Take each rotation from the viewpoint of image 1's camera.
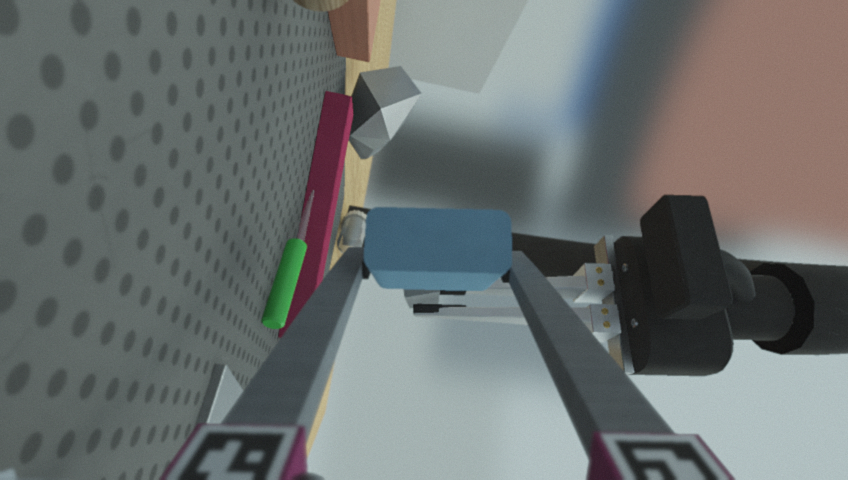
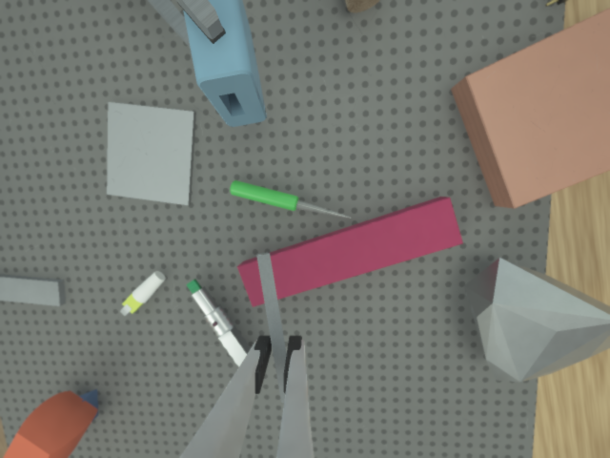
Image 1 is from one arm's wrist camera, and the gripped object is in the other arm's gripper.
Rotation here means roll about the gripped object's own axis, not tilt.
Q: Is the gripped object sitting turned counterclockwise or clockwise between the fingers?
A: Counterclockwise
